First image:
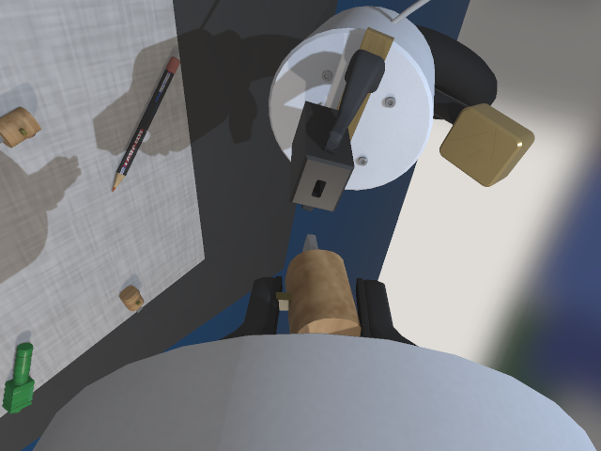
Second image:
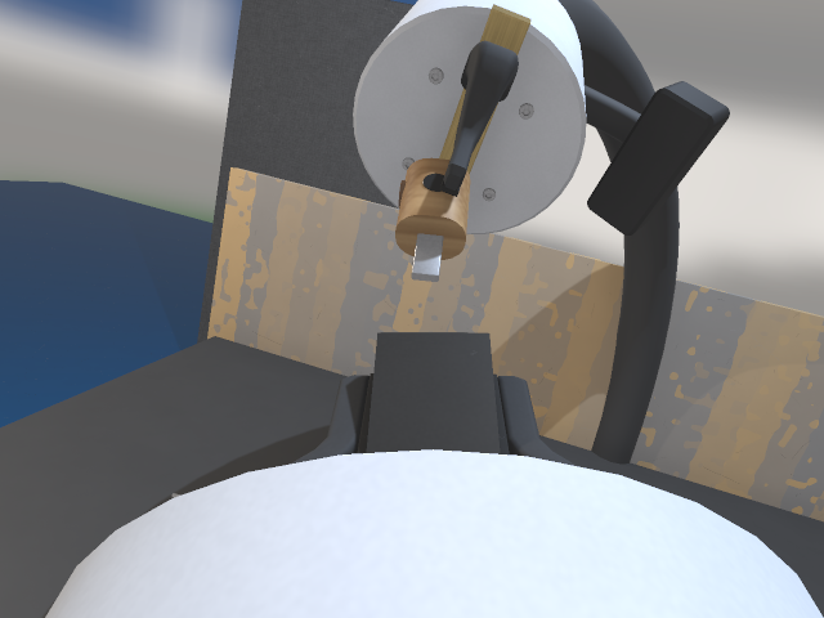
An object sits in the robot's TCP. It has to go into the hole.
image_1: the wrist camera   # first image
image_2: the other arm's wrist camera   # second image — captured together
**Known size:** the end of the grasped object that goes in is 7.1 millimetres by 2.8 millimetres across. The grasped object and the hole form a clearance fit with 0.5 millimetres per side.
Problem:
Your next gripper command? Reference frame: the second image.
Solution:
Tilt the object's tail end 5° left and 5° away from the camera, pivoting on its leading end. Turn it 4° clockwise, as seen from its tail end. Shift the object 0.9 mm right and 3.8 mm toward the camera. Then push it straight in.
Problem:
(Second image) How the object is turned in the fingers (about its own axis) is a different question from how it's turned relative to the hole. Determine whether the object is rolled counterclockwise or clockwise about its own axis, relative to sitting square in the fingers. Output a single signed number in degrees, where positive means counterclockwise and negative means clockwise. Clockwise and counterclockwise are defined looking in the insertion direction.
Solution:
-13
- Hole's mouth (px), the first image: [318, 188]
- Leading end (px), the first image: [308, 242]
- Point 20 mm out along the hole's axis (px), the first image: [320, 224]
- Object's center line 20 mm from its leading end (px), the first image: [317, 288]
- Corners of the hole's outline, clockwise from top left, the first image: [317, 179], [326, 181], [320, 198], [310, 195]
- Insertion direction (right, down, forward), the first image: [-0.01, -0.68, 0.74]
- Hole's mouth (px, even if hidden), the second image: [427, 358]
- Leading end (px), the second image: [425, 277]
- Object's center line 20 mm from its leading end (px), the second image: [432, 223]
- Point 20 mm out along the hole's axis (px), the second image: [428, 291]
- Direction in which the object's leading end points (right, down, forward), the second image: [-0.10, 0.79, -0.60]
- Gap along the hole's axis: 28.8 mm
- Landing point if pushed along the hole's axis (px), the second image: [423, 368]
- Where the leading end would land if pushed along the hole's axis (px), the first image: [308, 188]
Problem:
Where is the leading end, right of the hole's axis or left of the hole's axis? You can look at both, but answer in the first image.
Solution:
Left
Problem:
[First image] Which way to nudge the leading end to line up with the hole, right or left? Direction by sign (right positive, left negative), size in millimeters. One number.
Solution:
3.9
